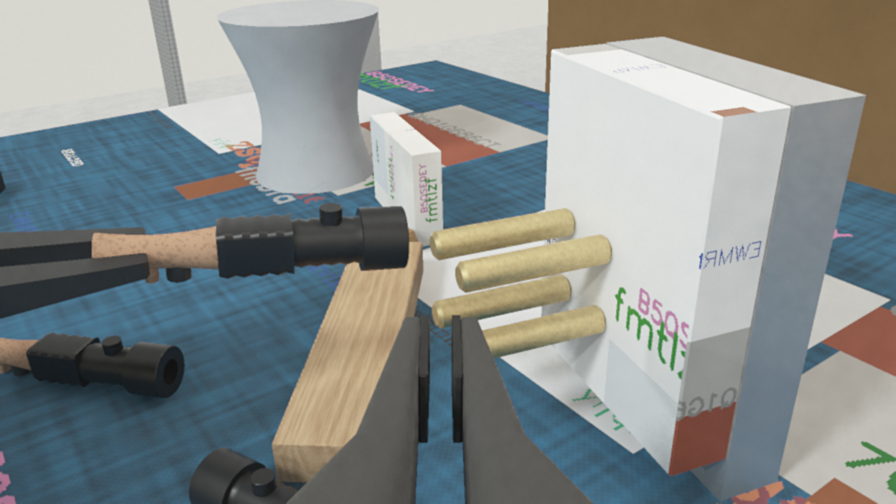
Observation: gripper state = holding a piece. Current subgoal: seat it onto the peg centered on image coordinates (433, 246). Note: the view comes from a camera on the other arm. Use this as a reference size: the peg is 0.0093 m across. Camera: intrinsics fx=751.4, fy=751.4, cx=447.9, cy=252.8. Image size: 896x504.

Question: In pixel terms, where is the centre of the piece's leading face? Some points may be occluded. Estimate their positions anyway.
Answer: (403, 237)
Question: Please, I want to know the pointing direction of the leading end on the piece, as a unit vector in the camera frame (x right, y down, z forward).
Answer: [0.97, -0.06, 0.25]
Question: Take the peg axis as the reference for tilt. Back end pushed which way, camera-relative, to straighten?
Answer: Toward the camera.
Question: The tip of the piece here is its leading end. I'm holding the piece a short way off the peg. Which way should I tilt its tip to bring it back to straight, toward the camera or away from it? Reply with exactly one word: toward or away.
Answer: away
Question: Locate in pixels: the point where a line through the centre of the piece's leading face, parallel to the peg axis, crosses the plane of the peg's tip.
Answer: (424, 233)
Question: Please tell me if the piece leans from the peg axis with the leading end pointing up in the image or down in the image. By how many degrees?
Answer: Down, 6.7°
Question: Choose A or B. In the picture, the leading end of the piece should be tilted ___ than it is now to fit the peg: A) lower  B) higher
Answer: B
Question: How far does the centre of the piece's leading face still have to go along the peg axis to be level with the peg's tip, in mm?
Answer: 7 mm
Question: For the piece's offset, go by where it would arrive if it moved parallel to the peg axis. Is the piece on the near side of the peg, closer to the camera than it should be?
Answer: No
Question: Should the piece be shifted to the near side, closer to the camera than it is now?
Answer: Yes
